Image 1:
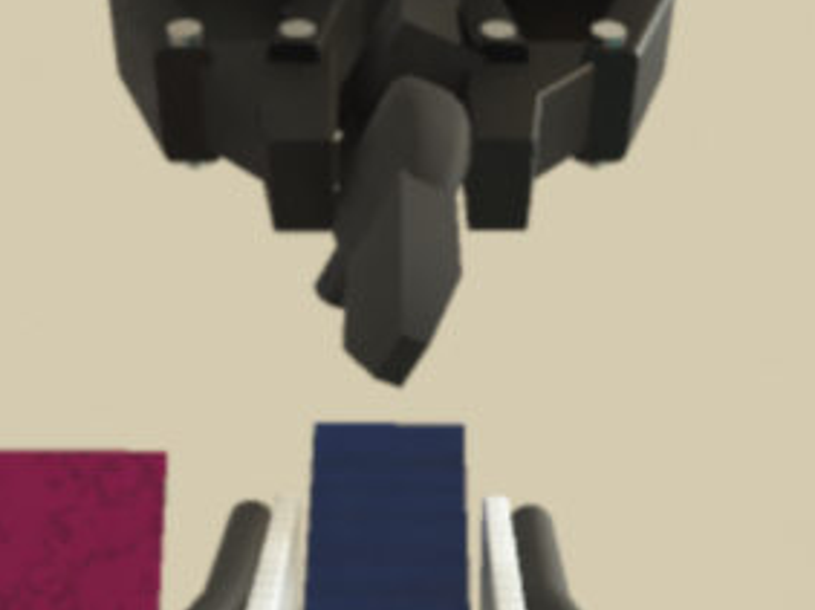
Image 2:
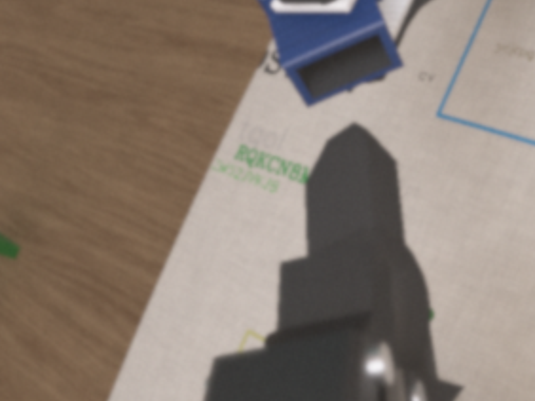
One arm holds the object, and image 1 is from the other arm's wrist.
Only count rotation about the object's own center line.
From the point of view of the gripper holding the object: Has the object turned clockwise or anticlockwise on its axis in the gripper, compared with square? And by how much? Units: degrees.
26° anticlockwise
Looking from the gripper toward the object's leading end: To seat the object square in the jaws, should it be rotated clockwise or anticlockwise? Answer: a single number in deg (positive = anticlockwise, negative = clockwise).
-26
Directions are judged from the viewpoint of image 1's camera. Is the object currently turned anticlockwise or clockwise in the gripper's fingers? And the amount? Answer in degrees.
26° clockwise
